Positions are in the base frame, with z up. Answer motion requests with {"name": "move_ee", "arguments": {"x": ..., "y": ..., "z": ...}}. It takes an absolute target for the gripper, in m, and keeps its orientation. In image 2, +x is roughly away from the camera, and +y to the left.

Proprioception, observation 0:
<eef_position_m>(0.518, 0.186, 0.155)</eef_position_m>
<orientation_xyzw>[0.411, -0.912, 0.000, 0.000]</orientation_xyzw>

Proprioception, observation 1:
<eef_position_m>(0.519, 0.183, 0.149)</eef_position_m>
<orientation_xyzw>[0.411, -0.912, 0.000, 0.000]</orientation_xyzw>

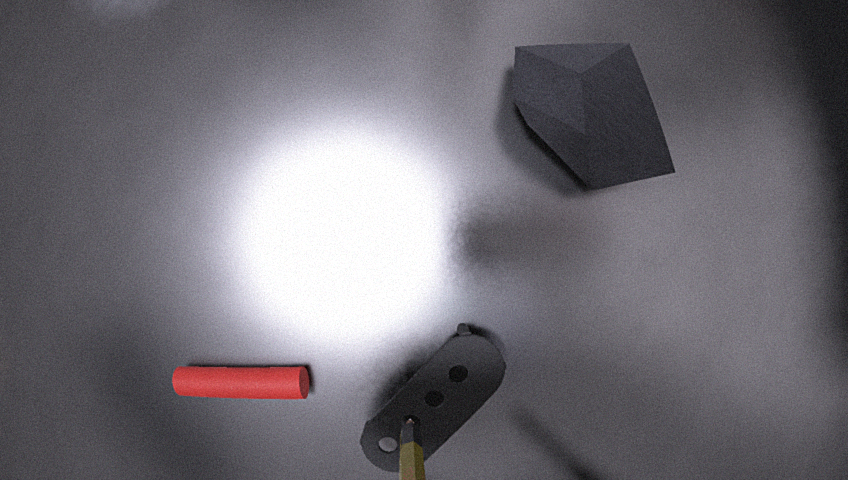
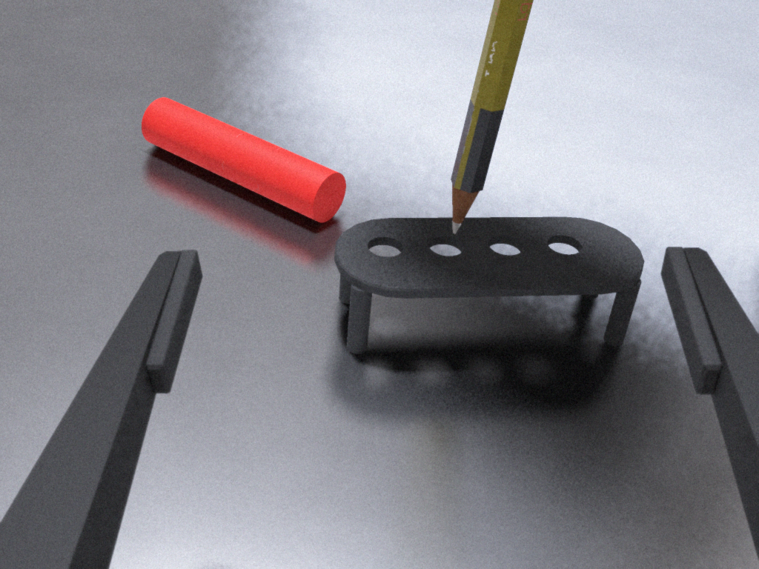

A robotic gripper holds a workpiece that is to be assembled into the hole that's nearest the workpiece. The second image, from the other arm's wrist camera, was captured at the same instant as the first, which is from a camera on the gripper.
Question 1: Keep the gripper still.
{"name": "move_ee", "arguments": {"x": 0.519, "y": 0.183, "z": 0.149}}
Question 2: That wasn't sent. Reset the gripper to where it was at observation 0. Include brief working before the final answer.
Now at (0.519, 0.183, 0.149)
Move by (-0.001, 0.003, 0.006)
x: 0.519 - 0.001 = 0.518
y: 0.183 + 0.003 = 0.186
z: 0.149 + 0.006 = 0.155
Answer: {"name": "move_ee", "arguments": {"x": 0.518, "y": 0.186, "z": 0.155}}
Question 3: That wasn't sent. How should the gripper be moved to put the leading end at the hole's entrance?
{"name": "move_ee", "arguments": {"x": 0.517, "y": 0.185, "z": 0.146}}
